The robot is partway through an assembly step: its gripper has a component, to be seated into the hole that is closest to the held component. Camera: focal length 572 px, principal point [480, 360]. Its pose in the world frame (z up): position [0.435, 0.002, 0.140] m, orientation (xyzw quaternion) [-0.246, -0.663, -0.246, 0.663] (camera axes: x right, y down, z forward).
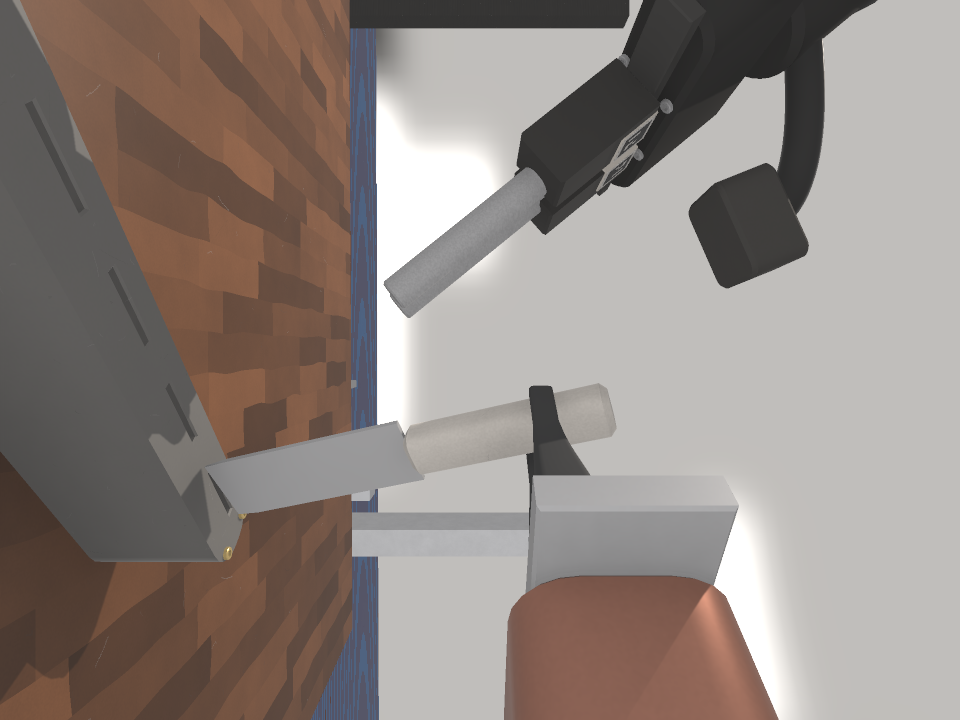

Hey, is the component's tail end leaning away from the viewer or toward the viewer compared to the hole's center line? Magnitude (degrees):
16 deg toward
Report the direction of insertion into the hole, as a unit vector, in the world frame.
[0.00, 0.00, -1.00]
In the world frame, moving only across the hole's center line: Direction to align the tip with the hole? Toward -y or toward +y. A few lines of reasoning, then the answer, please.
Move toward the bottom of the picture ≈ 0.4 mm, along [0.81, 0.59, 0.00]
Move away from the viewer ≈ 9.5 mm, along [-0.59, 0.81, 0.00]
y: 0.4 × 0.59 + 9.5 × 0.81 = 7.9 mm
So: +y
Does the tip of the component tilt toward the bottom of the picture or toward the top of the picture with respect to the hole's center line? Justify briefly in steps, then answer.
Tip at [222, 490]
50 mm back along its center line: [350, 463]
If it were straight, that would be at [365, 490]
The difference has a component of 25.9 px toward the top of the picture
At about 3.0 px/mm, that's 25.9 / 3.0 = 8.6 mm
Its tail end leans asin(8.6 / 50) = 10° that way, so its tip points toward the bottom of the picture
So: Down
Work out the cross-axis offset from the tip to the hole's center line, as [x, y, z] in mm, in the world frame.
[-5.3, 7.9, 0.0]
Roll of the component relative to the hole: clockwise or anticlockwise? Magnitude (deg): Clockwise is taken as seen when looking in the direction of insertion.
11 deg clockwise
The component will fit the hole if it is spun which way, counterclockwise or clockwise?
counterclockwise
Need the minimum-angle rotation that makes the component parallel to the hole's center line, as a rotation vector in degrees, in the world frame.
[-19, -1, 0]
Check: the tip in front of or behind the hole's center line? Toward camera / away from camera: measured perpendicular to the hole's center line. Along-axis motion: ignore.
In front
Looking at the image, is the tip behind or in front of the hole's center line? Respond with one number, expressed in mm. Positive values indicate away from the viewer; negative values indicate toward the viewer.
-9.5
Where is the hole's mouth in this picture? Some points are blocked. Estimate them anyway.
[220, 491]
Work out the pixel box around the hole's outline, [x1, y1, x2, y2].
[209, 467, 231, 514]
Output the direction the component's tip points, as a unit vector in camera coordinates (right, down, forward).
[-0.94, 0.23, 0.23]
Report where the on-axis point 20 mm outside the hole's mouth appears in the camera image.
[275, 491]
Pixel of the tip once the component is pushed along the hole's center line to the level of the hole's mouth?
[208, 490]
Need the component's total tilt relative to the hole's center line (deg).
19
